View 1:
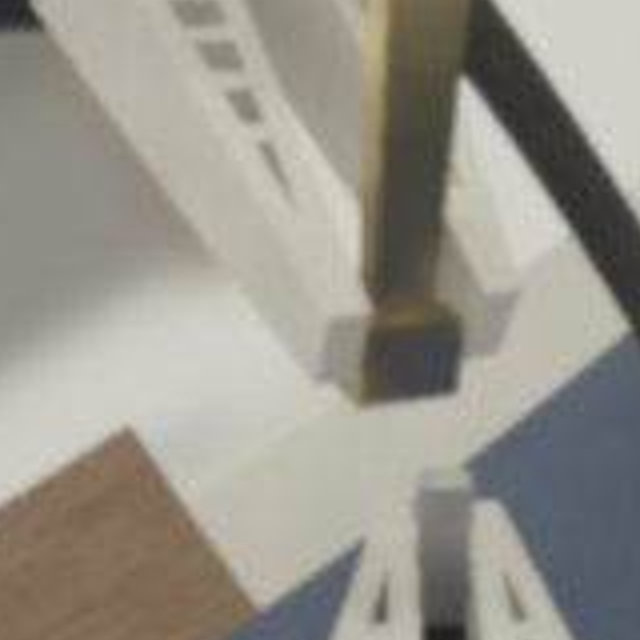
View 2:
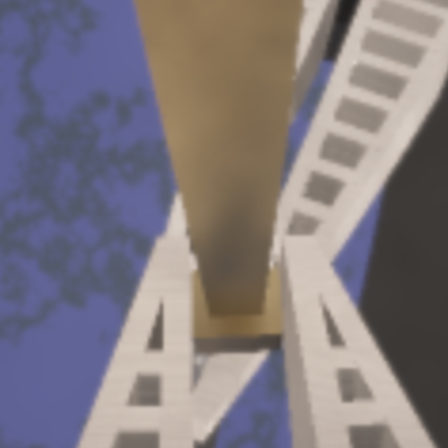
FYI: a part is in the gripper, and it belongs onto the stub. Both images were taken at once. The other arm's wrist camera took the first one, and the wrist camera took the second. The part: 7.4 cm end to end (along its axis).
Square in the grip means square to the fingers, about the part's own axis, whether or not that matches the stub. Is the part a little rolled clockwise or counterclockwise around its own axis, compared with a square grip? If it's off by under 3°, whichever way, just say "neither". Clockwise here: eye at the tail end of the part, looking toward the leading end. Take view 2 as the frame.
neither
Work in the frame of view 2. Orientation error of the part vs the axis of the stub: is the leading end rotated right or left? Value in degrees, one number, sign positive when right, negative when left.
+4
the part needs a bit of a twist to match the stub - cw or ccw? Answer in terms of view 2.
cw
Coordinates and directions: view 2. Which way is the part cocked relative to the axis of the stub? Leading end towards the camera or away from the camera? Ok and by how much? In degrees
Towards, 1°
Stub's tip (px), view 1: [445, 471]
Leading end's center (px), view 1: [390, 385]
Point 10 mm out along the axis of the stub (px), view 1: [448, 384]
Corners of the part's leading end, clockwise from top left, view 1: [321, 374], [420, 363], [461, 396], [355, 410]
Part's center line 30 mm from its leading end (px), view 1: [412, 77]
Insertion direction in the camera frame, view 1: [0.01, 0.98, 0.17]
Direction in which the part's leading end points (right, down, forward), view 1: [-0.06, 0.98, 0.17]
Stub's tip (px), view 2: [186, 344]
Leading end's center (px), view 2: [236, 321]
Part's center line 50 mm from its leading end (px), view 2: [227, 135]
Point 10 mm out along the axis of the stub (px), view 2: [186, 325]
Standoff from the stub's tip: 11 mm
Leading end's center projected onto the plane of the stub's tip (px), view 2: [232, 343]
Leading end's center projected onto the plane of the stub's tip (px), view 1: [389, 484]
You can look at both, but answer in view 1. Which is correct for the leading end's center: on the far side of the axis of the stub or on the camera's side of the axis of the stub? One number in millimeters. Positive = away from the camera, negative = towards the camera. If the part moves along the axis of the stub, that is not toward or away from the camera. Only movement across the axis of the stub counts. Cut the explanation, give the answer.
-3
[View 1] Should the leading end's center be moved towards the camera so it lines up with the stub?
No
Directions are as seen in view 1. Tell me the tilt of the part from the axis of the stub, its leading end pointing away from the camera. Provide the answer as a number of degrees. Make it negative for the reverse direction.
0
